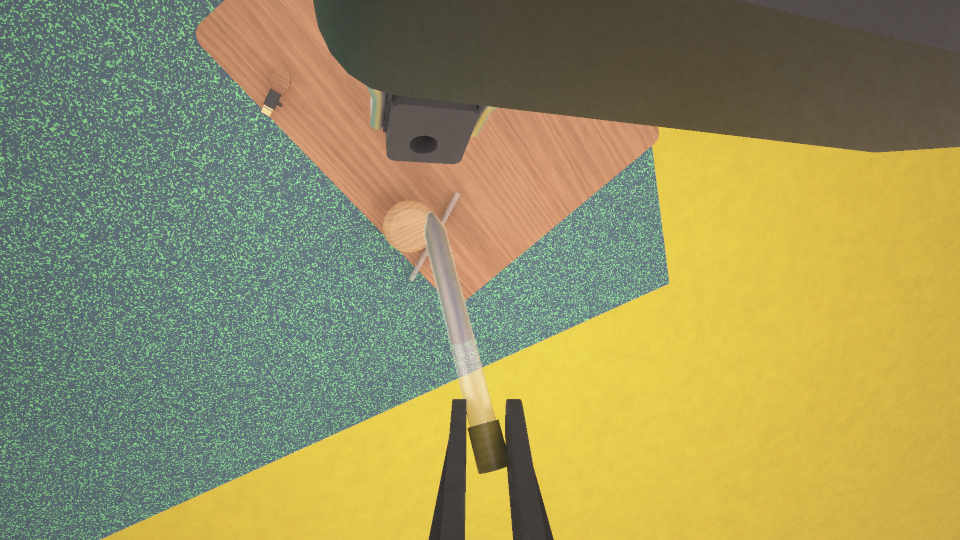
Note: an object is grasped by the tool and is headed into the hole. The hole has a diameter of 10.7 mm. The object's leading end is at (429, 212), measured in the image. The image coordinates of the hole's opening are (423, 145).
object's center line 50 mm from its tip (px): (464, 351)
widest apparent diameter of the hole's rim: 29 px
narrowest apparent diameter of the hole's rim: 18 px
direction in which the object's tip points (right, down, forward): [-0.25, -0.92, 0.31]
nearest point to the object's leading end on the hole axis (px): (429, 213)
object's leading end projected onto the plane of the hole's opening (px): (424, 143)
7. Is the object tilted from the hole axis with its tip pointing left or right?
left
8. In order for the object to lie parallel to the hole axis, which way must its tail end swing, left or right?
left
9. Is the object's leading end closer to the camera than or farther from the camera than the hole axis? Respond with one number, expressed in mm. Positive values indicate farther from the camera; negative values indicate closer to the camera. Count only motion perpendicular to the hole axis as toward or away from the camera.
-0.6
